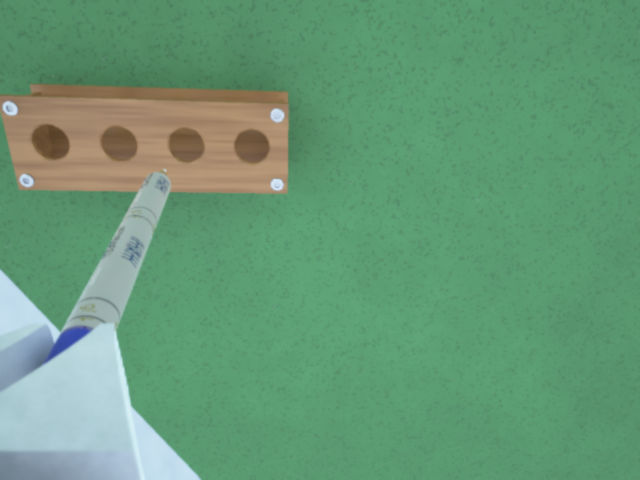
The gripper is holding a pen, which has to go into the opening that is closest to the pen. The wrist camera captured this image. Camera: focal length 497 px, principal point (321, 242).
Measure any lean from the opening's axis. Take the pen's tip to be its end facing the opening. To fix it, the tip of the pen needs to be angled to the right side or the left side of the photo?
It needs to be angled to the right side.
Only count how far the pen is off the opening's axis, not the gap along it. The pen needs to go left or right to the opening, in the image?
Right
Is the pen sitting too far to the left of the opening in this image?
Yes
